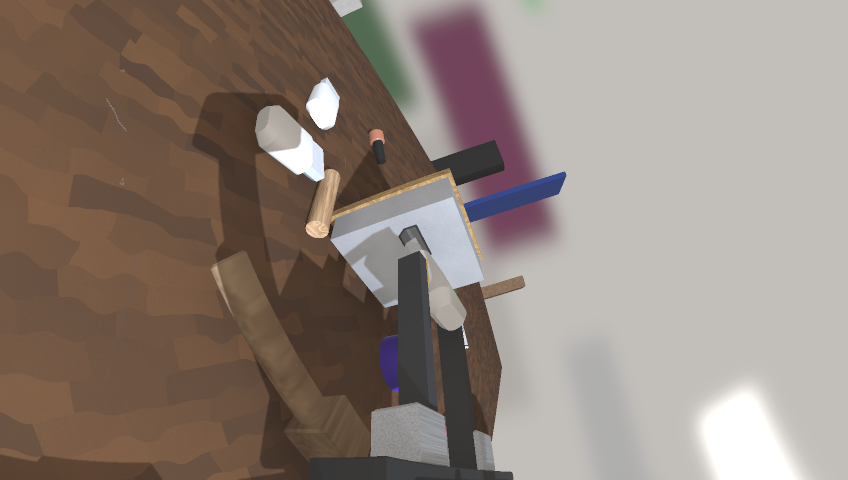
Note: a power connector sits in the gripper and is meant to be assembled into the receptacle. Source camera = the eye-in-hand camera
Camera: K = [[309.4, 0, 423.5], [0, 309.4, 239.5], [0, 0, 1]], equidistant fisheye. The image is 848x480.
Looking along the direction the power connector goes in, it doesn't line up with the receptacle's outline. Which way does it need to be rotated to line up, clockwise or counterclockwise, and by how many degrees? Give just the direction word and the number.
clockwise 7
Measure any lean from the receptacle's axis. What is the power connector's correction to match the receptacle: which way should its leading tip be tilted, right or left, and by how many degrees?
Right, 14 degrees
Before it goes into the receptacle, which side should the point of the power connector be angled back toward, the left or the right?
It should be angled back toward the right.
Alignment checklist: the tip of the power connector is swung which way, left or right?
left
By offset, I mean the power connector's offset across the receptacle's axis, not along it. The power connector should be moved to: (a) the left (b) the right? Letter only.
a
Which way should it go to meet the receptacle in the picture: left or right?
Left
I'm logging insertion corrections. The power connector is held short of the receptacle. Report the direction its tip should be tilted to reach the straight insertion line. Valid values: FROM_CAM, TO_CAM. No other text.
TO_CAM
